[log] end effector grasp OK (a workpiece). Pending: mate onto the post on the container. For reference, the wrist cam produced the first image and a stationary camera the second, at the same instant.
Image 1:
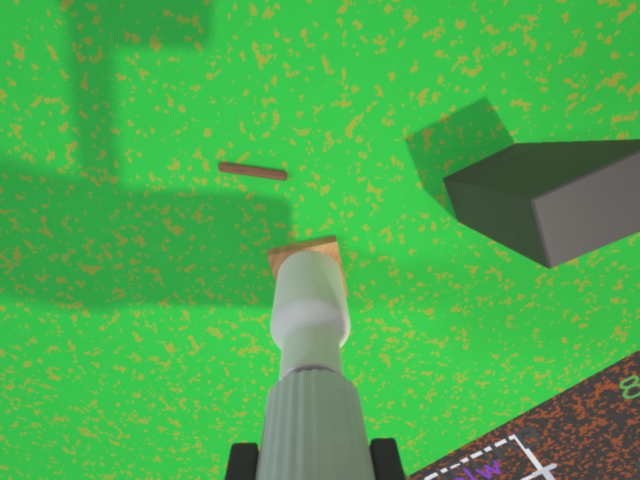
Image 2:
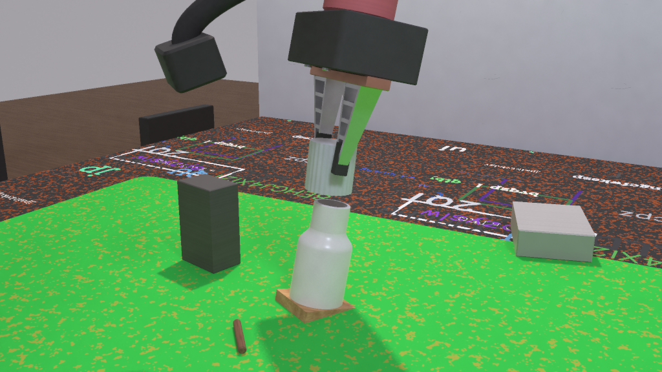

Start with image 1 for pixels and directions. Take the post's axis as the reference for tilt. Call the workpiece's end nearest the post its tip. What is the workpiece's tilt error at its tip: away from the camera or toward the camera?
The tip is off by 3° away from the camera.

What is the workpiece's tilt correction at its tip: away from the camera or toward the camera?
The tip needs 3° toward the camera.

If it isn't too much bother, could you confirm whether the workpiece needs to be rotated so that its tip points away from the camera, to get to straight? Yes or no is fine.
No

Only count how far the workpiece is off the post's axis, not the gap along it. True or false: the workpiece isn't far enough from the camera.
True

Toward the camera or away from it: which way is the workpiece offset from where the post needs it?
Toward

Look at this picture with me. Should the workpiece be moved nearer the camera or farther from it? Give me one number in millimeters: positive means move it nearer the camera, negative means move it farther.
-4.3 mm
